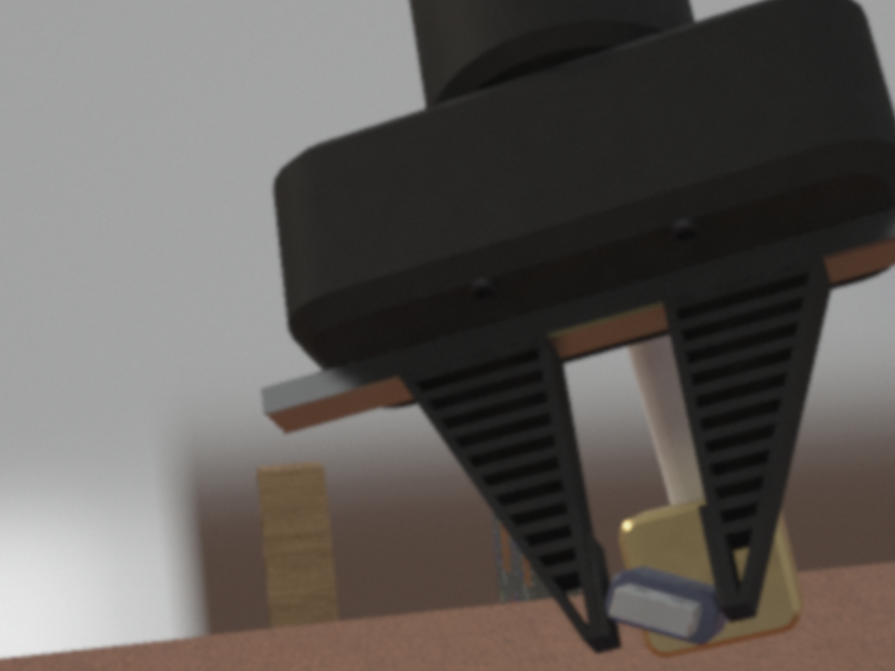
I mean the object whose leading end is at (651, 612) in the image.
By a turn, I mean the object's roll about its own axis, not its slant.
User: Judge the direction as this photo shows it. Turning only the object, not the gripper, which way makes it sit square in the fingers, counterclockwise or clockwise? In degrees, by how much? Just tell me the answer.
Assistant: 29° counterclockwise
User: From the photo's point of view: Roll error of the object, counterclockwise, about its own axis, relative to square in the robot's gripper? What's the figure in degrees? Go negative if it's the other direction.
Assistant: -29
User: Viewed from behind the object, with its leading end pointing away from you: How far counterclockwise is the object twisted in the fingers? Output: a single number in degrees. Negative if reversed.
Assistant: 29
